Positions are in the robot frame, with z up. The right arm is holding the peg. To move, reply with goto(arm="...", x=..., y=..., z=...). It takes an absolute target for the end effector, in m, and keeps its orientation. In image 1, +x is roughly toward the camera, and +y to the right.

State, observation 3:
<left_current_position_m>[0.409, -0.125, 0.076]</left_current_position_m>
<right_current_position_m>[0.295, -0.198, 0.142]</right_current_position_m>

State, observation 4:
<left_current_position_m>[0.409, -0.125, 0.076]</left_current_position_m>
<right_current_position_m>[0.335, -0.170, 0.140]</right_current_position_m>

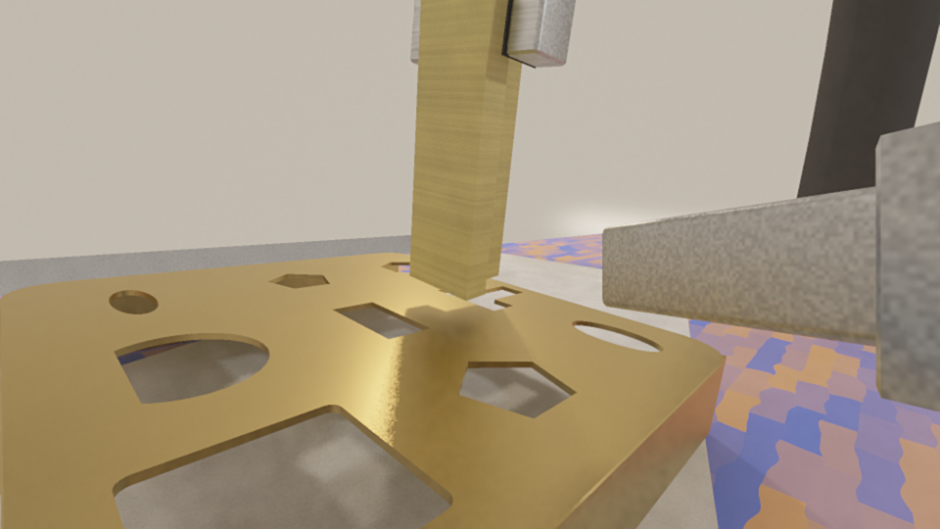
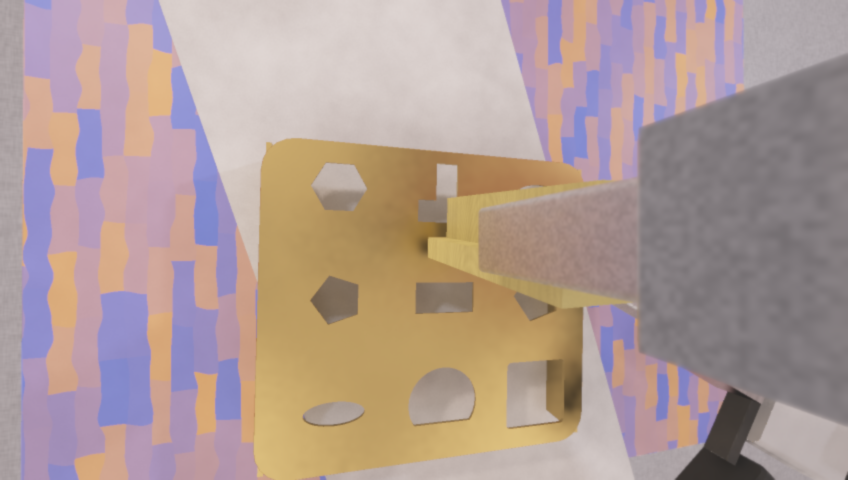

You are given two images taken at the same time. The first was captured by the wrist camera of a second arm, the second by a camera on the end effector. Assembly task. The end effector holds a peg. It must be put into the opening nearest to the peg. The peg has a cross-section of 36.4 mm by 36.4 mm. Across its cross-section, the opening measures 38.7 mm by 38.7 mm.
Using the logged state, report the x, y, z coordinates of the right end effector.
[0.335, -0.170, 0.140]
